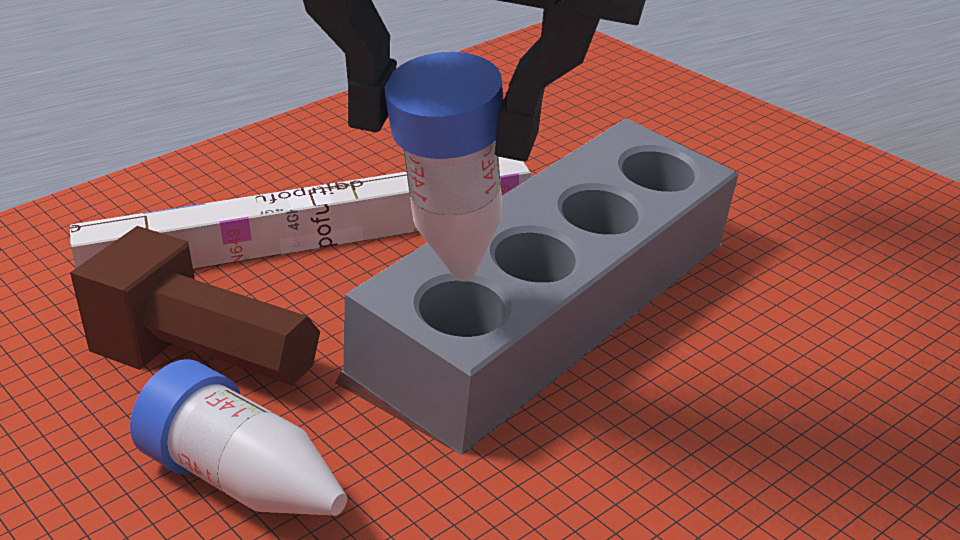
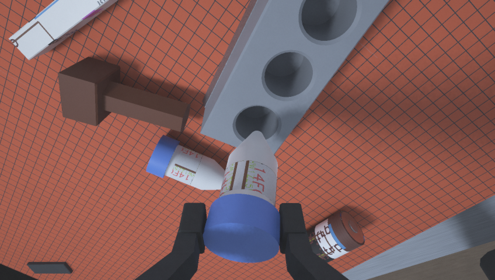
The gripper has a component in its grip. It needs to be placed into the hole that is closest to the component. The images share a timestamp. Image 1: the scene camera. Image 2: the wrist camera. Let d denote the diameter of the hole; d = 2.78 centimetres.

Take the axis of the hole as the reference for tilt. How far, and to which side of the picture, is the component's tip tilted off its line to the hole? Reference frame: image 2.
9° to the right
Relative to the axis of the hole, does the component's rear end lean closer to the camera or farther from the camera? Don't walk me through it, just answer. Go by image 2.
Farther
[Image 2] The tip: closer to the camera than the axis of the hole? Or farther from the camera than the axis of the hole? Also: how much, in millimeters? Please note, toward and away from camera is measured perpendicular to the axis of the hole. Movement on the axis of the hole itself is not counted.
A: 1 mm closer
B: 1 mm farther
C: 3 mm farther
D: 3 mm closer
A
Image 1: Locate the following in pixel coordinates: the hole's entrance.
[462, 303]
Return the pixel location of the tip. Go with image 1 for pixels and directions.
[464, 274]
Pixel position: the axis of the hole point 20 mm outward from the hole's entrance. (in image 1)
[467, 254]
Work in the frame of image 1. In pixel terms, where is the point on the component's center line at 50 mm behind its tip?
[450, 144]
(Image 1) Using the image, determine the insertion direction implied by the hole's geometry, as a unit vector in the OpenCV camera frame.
[-0.09, 0.78, 0.62]
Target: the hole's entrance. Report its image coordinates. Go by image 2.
[257, 126]
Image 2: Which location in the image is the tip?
[257, 134]
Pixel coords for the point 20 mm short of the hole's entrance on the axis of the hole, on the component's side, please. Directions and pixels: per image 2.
[258, 145]
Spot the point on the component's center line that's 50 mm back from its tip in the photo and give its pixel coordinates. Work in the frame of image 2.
[246, 203]
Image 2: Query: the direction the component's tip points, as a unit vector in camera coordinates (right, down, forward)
[0.13, -0.66, 0.74]
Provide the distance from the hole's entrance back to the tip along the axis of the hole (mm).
11 mm
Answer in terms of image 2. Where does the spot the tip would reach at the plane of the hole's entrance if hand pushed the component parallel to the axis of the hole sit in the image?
[256, 124]
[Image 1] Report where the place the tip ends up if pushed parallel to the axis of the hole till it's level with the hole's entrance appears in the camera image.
[461, 301]
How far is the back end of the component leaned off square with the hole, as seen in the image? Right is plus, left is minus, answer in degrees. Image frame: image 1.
-9°
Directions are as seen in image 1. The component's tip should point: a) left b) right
a
